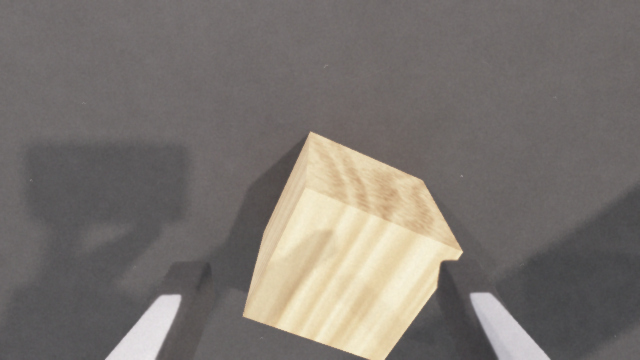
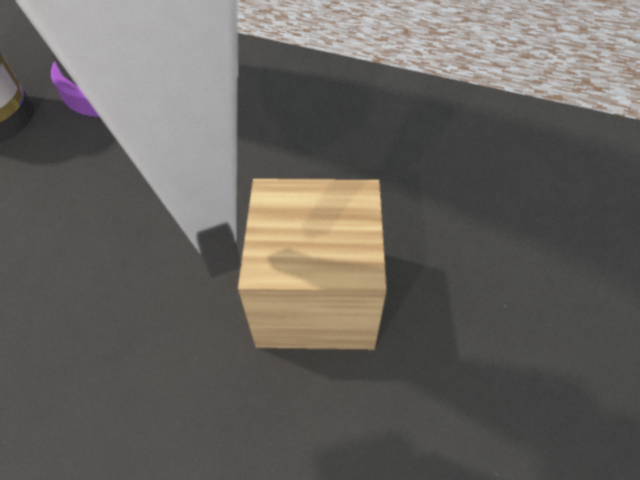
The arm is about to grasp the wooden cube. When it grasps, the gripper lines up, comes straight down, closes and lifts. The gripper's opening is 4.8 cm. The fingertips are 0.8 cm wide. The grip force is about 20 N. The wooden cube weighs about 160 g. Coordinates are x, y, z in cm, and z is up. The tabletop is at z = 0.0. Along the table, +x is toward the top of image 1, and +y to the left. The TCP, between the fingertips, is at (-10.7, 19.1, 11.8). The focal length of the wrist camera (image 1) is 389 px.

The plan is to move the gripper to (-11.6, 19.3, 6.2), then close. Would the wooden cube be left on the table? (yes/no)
yes
